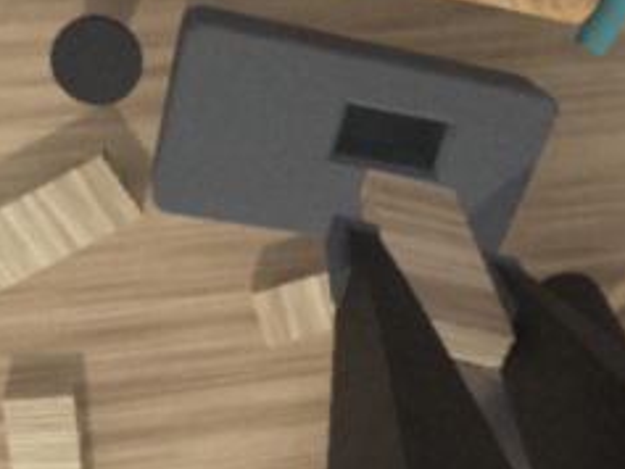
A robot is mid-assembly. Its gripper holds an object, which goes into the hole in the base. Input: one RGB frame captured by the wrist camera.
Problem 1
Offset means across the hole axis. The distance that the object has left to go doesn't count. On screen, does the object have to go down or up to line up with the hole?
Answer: Up
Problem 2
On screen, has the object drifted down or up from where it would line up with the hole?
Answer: Down
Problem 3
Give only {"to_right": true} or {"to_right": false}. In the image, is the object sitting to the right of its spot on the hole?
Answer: {"to_right": false}
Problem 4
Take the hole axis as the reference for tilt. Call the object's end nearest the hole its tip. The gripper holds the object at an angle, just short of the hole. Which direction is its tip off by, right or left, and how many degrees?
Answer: Right, 10 degrees
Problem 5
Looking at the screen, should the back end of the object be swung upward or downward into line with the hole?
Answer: downward
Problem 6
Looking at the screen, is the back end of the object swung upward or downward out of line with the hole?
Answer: upward
